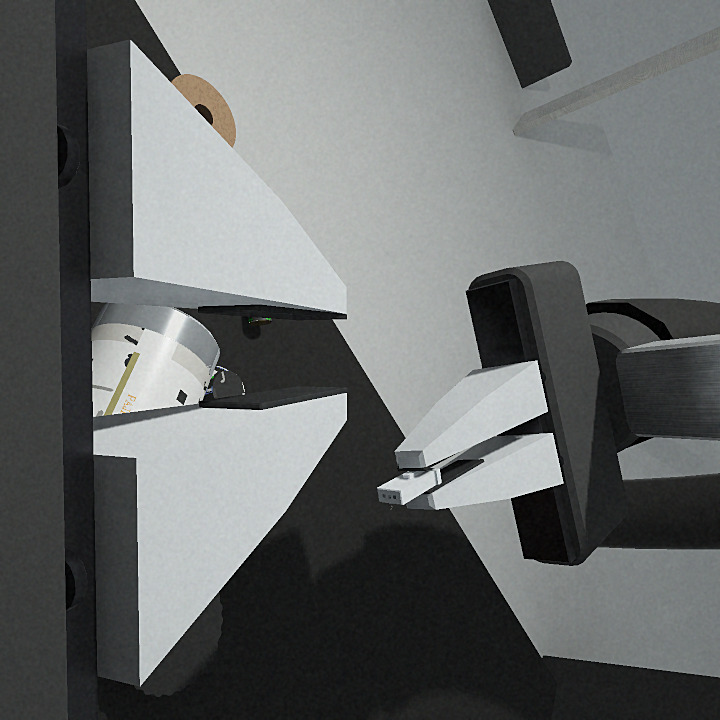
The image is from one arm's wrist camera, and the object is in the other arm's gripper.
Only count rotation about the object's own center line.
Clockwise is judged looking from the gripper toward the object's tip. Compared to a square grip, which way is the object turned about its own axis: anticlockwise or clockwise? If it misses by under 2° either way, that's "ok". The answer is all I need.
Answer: Anticlockwise
